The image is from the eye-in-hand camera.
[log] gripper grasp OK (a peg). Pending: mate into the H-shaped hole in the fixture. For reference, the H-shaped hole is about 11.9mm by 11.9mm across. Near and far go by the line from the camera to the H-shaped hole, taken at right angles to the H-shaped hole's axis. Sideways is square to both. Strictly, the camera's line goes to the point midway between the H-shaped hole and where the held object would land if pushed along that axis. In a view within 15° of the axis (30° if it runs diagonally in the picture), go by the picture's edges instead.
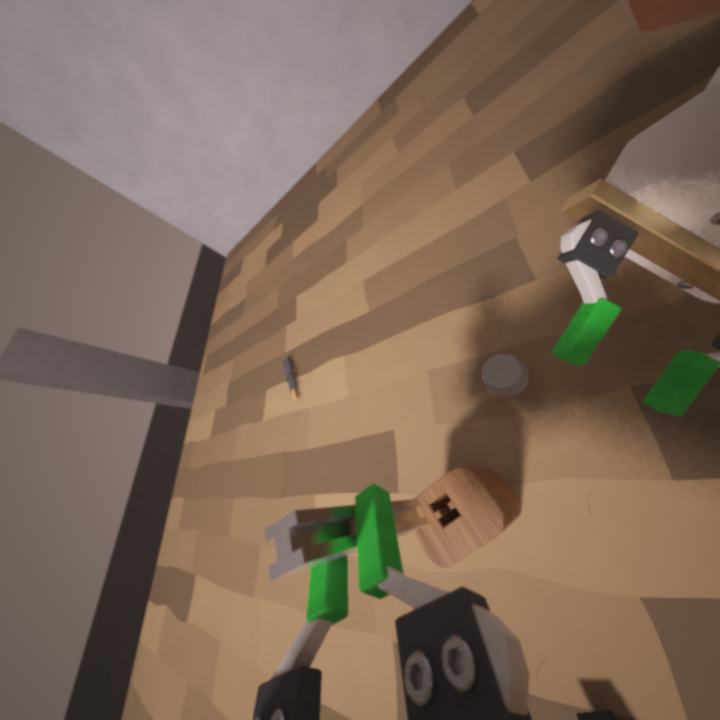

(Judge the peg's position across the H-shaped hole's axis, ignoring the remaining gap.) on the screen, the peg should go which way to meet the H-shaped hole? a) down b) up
a

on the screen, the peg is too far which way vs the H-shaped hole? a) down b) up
b

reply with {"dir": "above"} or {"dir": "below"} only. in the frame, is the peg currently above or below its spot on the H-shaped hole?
{"dir": "above"}

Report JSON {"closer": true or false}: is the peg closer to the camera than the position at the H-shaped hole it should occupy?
{"closer": false}

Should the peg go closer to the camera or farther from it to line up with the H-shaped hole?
Closer

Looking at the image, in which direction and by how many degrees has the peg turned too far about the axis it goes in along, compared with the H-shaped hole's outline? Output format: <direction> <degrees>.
clockwise 6.6

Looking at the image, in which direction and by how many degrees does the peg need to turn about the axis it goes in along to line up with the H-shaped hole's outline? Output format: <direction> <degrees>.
counterclockwise 6.6

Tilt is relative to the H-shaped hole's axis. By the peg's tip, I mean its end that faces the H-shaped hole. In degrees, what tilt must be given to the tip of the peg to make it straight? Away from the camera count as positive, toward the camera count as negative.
-5.9°

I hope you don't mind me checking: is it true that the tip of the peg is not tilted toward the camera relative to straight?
Yes

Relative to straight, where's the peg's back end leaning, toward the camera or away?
It's leaning toward the camera.
